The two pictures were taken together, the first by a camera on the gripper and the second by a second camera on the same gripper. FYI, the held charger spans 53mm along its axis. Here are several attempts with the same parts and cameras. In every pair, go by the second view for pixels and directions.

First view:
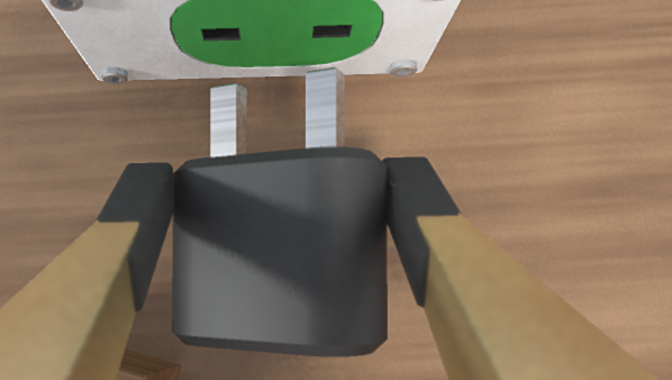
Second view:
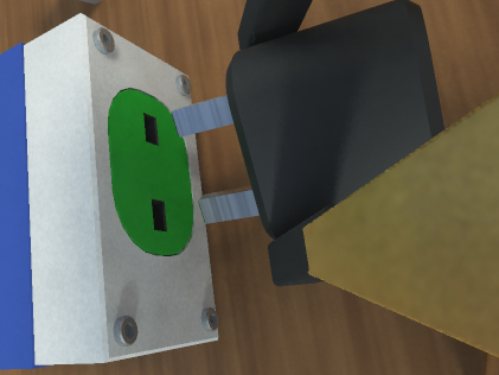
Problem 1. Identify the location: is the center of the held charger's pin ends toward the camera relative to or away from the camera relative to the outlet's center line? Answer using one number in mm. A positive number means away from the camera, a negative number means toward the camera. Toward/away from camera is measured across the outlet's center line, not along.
2.3
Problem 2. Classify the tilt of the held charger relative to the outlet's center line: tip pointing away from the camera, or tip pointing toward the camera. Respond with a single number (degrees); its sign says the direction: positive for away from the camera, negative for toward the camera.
-6.1
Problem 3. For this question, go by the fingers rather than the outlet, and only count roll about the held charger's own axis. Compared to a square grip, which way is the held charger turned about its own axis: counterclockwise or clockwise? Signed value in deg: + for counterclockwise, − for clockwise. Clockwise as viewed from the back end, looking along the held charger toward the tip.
28.4
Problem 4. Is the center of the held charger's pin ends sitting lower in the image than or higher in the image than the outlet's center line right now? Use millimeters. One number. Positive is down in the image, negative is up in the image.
1.3
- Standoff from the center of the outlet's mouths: 8.5 mm

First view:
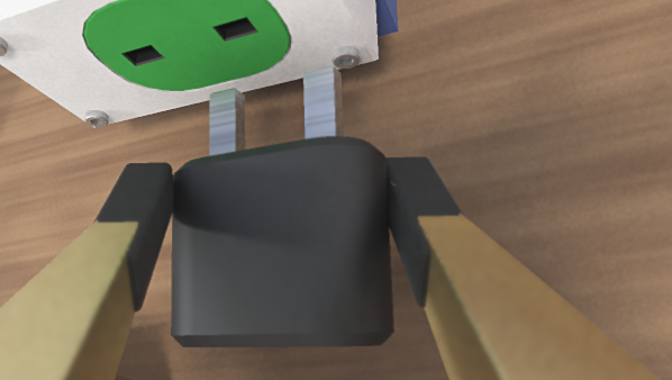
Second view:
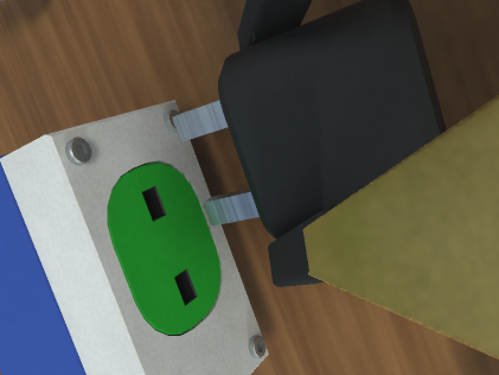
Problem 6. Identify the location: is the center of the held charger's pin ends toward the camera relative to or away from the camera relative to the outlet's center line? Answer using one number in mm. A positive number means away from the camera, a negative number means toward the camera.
7.1
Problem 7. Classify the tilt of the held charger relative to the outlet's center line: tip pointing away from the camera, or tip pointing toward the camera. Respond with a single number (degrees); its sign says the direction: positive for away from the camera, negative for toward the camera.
-9.6
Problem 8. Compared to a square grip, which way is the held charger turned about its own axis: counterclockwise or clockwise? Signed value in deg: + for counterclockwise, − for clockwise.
27.5
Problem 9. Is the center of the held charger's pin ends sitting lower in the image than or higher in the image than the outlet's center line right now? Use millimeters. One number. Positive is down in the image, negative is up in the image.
-16.2
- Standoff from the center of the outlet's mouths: 7.4 mm
